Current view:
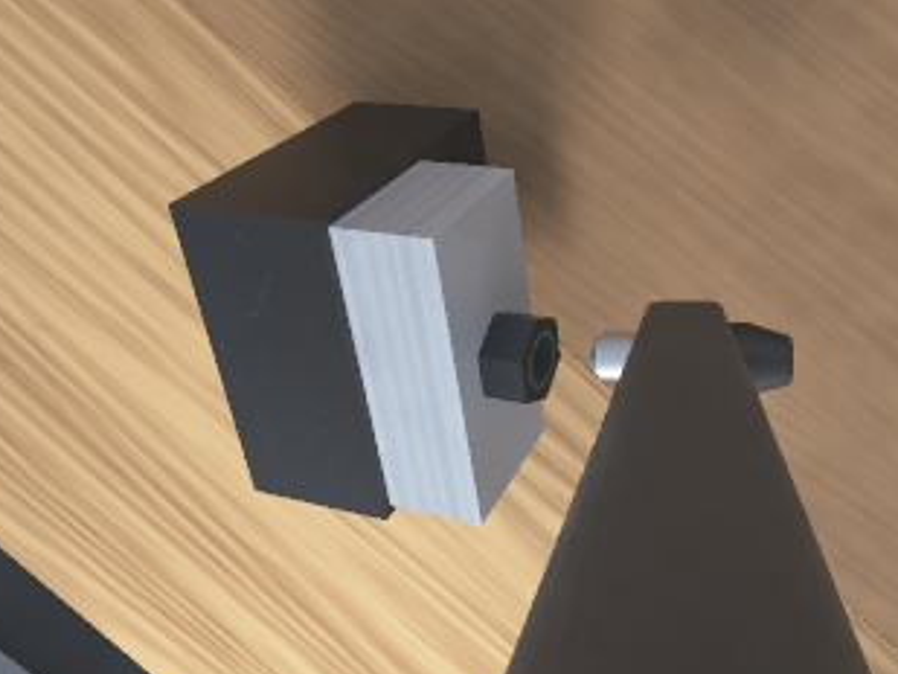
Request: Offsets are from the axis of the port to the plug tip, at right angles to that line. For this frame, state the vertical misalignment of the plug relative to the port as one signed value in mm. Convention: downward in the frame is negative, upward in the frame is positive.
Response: +2.4 mm

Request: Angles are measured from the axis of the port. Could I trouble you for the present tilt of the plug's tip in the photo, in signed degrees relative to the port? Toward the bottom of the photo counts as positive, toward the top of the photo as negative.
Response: +6.3°

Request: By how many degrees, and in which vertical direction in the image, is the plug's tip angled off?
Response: 6.3° down
